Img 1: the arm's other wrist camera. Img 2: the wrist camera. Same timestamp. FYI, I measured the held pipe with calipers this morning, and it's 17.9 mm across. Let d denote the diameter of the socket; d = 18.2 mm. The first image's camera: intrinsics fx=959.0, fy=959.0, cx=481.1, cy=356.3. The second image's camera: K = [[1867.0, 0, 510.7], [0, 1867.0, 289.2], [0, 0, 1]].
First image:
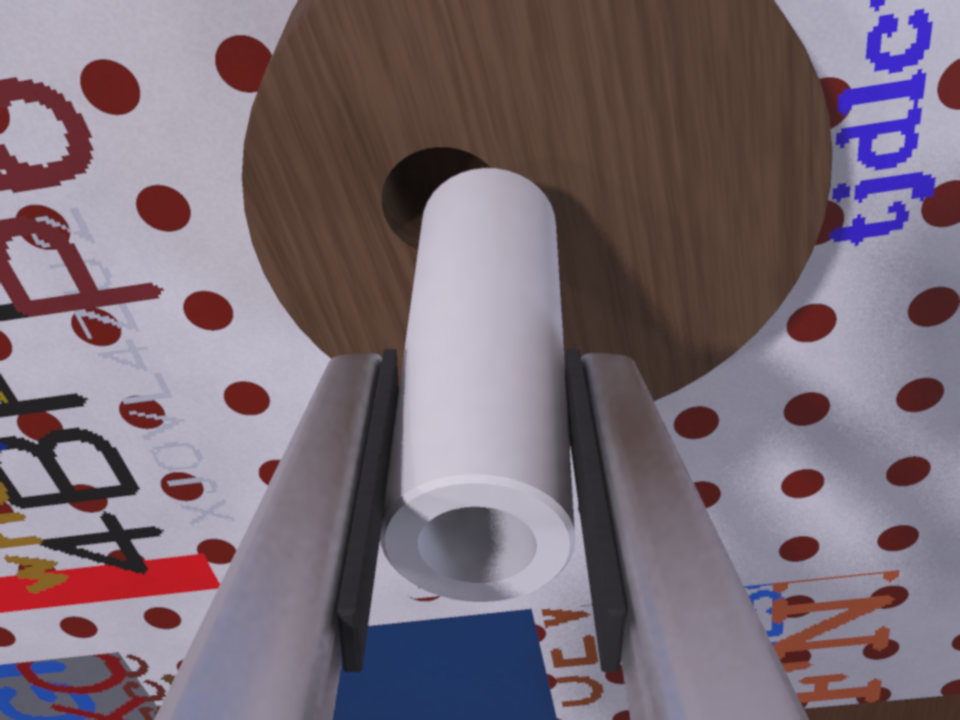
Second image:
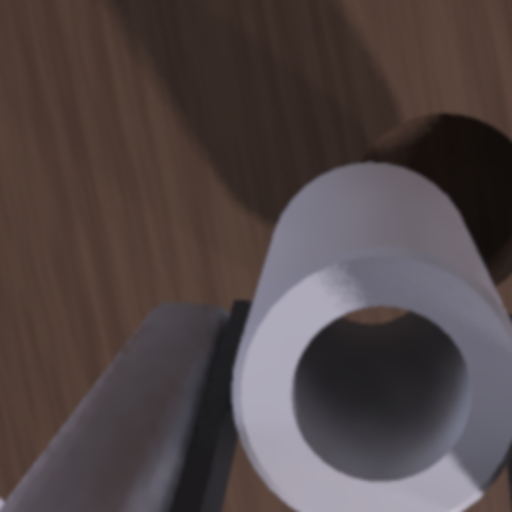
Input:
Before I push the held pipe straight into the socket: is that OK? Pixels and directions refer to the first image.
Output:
Not yet. Shift the held pipe 6.5 mm left and 3.9 mm away from the camera. Then push it straight in.
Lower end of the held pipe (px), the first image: (488, 227)
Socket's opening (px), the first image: (443, 203)
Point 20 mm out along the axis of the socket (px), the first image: (438, 280)
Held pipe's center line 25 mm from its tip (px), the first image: (484, 345)
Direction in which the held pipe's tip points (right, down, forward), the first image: [0.03, -0.64, 0.77]
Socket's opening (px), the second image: (445, 208)
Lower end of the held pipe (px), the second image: (371, 263)
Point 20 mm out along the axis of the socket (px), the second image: (450, 238)
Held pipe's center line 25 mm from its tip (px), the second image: (375, 311)
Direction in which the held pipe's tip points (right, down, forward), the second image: [-0.09, -0.16, 0.98]
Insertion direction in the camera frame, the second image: [-0.06, -0.17, 0.98]
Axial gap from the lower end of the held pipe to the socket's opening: 12.9 mm
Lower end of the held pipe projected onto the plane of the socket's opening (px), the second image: (373, 242)
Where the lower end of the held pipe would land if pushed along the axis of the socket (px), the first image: (488, 180)

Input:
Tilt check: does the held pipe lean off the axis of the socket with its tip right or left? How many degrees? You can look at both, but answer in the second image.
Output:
Left, 1°
